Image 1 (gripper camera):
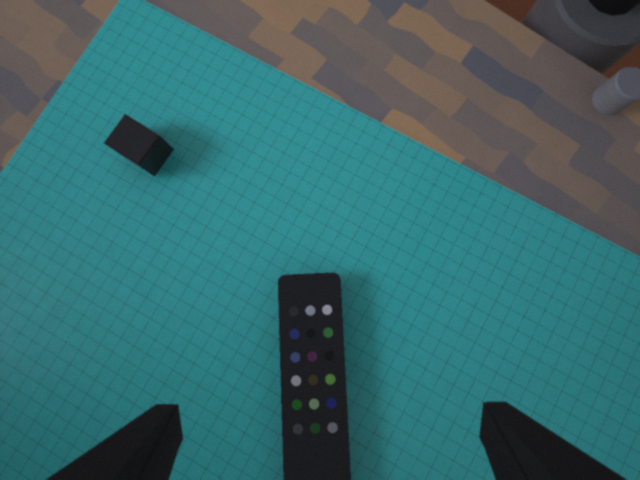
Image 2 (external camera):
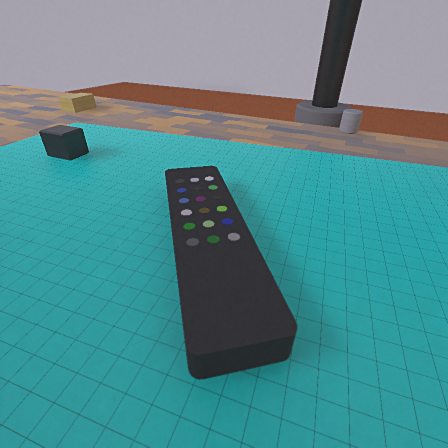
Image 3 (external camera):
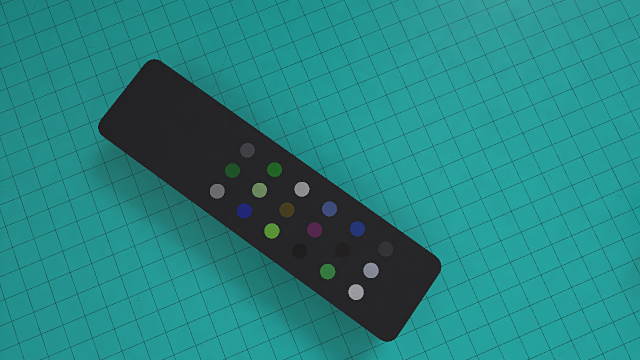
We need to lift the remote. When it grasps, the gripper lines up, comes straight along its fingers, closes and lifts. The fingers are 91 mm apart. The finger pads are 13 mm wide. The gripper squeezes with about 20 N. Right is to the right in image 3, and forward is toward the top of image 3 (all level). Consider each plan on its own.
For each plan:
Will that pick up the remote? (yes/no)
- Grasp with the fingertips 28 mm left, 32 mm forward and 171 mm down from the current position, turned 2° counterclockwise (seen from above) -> yes
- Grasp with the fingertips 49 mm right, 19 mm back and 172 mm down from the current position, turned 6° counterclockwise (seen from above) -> yes
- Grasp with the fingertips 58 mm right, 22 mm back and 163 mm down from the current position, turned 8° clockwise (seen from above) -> no
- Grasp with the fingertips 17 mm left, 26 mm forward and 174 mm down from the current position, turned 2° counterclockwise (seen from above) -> yes
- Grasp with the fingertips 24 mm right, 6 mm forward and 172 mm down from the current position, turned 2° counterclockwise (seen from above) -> yes
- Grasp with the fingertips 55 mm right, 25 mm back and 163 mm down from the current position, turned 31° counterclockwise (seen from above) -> no
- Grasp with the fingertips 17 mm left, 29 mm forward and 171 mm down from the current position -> yes
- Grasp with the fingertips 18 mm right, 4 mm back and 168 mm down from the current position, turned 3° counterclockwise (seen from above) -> yes
